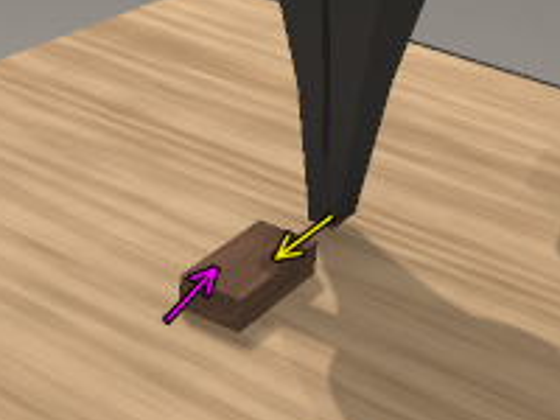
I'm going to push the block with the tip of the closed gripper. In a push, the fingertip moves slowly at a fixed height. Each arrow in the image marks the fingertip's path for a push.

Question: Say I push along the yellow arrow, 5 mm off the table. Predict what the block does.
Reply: It slides along with almost no turn.
